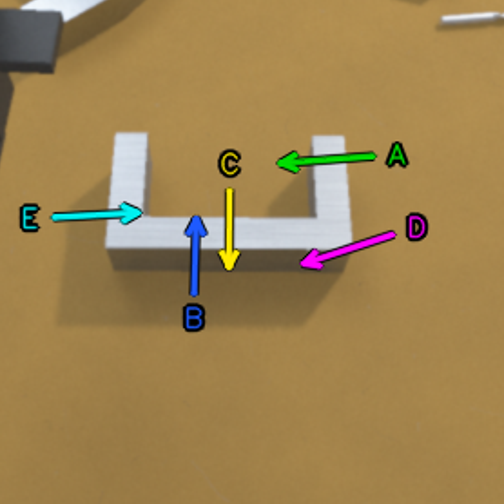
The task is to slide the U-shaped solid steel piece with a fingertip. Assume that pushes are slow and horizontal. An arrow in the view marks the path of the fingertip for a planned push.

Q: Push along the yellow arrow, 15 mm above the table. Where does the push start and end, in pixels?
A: From (229, 190) to (229, 266)

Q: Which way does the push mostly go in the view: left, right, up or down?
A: down

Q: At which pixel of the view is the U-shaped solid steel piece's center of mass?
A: (229, 219)

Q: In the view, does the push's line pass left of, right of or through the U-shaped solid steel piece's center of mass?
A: Through it

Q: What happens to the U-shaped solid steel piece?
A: It slides along with almost no turn.
